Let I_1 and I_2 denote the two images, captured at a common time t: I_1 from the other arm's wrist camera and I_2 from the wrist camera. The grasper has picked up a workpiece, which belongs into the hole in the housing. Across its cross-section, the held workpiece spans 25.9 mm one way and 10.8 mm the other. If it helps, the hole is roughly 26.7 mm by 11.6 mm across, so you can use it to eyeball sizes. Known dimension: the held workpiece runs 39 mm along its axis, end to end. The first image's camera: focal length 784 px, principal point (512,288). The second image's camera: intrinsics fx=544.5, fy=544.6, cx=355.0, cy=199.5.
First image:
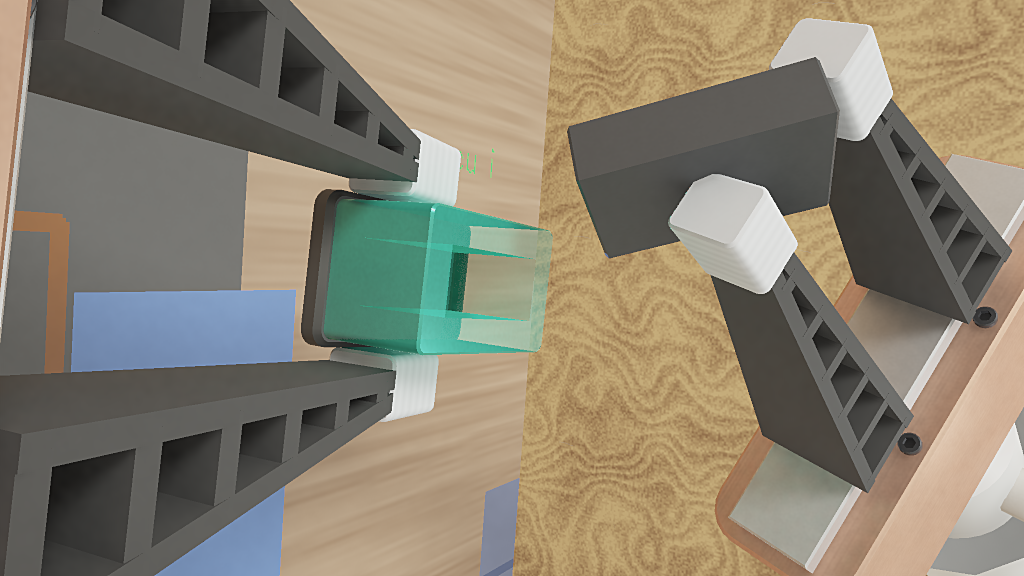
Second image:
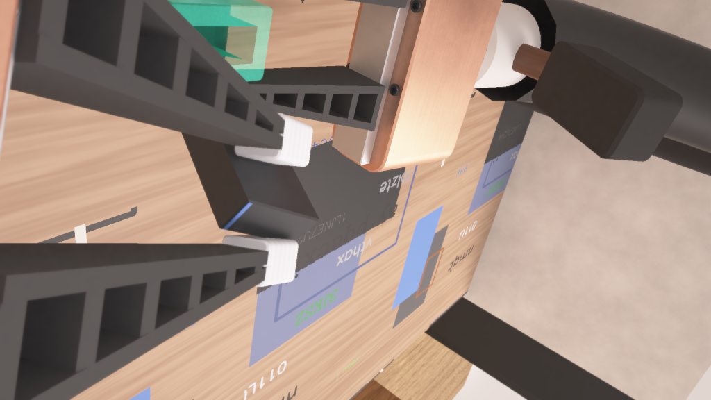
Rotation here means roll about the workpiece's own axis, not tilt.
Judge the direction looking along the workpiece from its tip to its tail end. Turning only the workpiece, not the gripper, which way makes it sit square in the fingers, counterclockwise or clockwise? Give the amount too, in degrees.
9° clockwise

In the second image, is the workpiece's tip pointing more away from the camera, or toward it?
away

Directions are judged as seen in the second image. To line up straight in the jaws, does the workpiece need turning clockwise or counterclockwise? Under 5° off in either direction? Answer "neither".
counterclockwise

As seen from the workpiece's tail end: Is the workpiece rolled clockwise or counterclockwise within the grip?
clockwise
